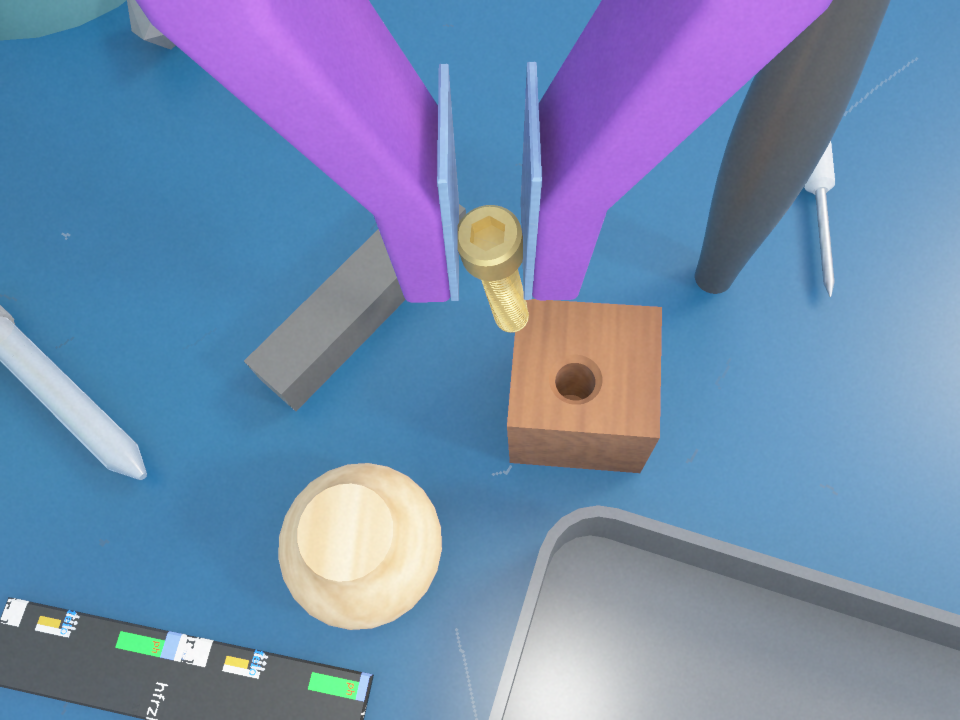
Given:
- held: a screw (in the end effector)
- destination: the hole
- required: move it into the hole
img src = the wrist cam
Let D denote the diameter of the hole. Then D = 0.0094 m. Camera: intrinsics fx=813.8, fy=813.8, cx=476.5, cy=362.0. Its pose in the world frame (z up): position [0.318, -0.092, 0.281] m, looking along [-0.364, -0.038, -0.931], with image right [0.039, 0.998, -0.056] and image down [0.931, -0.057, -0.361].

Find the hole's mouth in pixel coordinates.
(575,379)

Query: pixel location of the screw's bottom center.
(512,317)

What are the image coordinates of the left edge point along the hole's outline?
(555,378)

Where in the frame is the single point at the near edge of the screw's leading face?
(511,332)

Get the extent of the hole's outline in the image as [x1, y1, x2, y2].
[555, 360, 595, 398]

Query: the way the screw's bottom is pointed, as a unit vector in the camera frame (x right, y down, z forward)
[0.14, 0.30, 0.94]

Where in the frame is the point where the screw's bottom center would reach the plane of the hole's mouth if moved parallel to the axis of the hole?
(512,329)

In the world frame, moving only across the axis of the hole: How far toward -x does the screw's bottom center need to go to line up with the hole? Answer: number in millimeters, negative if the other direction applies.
-13.6

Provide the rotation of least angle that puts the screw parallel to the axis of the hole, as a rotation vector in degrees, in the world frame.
[-5, -3, 0]

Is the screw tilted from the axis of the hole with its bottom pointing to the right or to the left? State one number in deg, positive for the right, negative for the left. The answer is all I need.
5

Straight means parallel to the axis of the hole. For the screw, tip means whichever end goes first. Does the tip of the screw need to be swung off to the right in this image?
No.

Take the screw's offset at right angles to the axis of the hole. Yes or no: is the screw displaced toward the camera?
No

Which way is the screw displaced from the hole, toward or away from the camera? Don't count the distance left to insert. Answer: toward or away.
away

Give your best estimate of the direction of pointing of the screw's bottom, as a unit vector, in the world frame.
[-0.06, 0.09, -0.99]

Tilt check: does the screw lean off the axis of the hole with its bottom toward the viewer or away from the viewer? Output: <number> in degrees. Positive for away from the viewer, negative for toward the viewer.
4

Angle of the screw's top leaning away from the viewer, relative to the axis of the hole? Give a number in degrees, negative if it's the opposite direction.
-4
